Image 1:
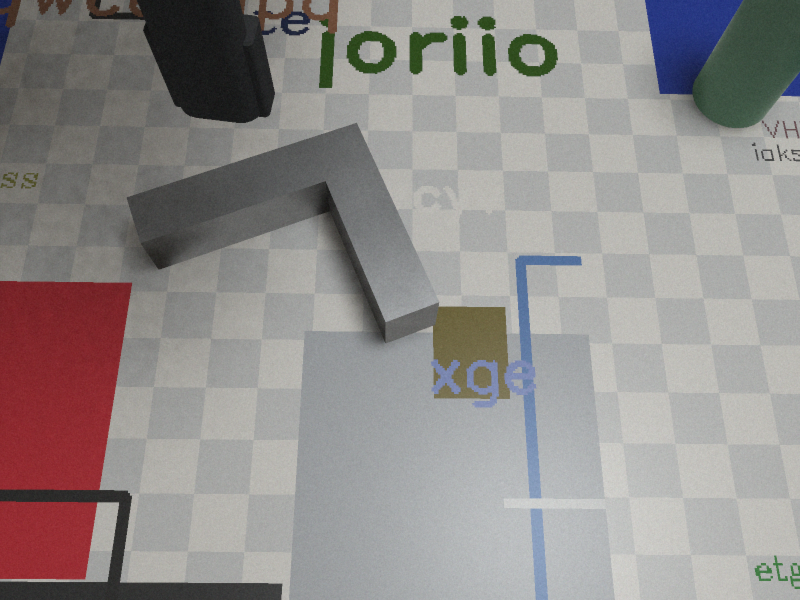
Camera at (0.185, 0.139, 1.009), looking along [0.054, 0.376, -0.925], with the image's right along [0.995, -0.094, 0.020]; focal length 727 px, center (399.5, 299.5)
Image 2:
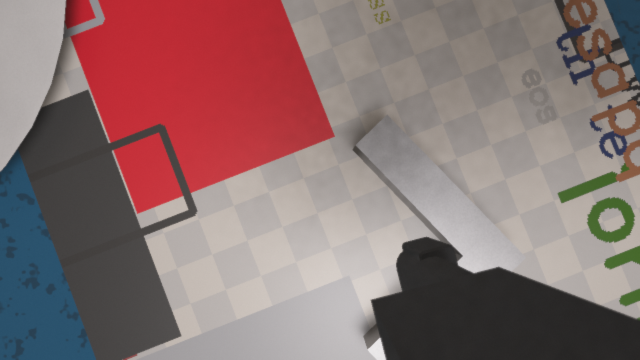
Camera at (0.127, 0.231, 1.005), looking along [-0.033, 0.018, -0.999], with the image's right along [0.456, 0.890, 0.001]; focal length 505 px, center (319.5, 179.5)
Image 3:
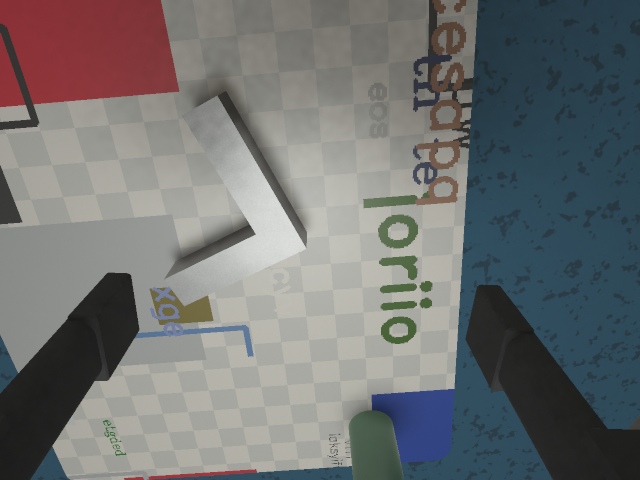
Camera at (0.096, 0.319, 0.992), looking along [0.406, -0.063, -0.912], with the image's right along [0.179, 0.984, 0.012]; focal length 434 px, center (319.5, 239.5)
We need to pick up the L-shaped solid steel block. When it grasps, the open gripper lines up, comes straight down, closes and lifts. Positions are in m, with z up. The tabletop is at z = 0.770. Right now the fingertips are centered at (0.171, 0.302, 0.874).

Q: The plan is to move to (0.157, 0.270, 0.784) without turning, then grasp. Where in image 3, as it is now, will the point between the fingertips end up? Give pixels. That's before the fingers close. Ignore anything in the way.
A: (241, 195)

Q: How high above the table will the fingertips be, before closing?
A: 0.014 m

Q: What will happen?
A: It's held firmly, and lifts cleanly.

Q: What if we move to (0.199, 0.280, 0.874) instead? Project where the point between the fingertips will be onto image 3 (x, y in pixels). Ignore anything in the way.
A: (258, 385)

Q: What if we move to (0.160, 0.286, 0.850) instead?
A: (256, 252)

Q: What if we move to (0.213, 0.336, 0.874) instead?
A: (420, 392)

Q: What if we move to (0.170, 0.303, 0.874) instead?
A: (307, 304)
